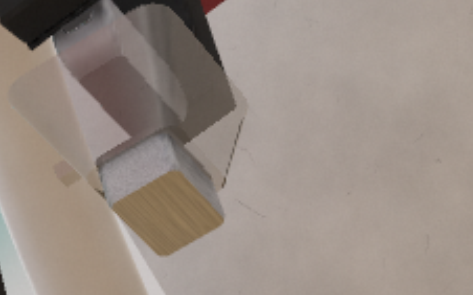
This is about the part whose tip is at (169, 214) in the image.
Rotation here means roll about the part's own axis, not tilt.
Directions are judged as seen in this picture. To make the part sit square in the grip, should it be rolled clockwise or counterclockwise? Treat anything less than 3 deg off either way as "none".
Counterclockwise
